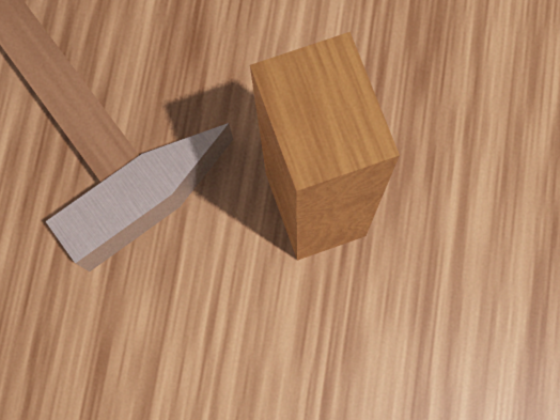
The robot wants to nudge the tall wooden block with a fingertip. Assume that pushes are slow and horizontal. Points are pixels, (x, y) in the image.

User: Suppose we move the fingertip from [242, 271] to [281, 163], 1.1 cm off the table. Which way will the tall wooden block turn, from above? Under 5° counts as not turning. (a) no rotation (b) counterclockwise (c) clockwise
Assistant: c

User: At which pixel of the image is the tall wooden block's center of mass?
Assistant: [318, 166]
